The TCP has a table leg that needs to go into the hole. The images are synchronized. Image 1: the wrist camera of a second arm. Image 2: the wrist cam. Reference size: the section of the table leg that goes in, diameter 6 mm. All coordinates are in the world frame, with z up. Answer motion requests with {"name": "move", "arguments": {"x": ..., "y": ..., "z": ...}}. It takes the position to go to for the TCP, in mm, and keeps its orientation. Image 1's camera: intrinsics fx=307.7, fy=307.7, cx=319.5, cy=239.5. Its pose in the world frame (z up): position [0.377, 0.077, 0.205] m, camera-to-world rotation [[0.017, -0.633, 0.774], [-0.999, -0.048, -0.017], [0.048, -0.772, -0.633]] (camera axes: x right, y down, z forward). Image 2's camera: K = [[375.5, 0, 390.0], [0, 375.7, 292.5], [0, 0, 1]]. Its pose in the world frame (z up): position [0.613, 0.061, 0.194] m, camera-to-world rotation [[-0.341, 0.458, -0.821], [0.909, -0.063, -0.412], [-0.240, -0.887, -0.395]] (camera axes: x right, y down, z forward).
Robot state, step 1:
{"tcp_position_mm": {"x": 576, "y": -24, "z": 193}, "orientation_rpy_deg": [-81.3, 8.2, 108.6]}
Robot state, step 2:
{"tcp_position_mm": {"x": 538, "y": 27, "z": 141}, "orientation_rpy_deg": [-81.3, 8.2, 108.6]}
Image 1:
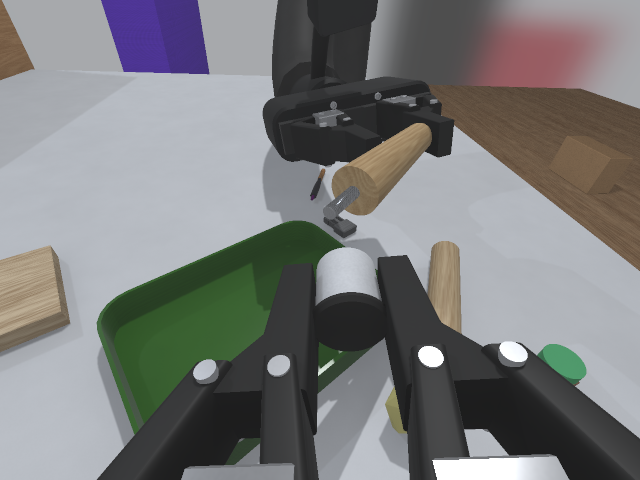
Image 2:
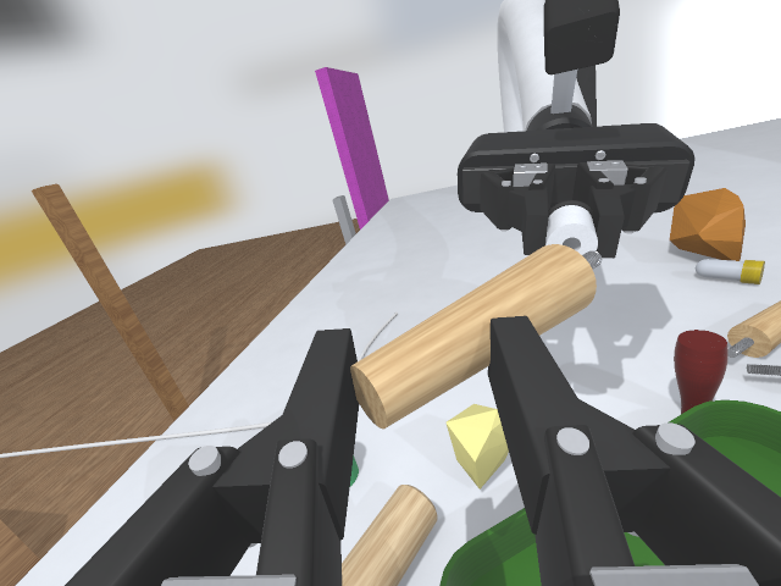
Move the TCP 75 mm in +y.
{"name": "move", "arguments": {"x": 538, "y": 102, "z": 141}}
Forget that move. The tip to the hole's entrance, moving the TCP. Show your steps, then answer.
Now at {"x": 538, "y": 27, "z": 141}
Move by {"x": -27, "y": -6, "z": -5}
x: 538 - 27 = 511
y: 27 - 6 = 21
z: 141 - 5 = 136
Answer: {"name": "move", "arguments": {"x": 511, "y": 21, "z": 136}}
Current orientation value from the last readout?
[-81.3, 8.2, 108.6]
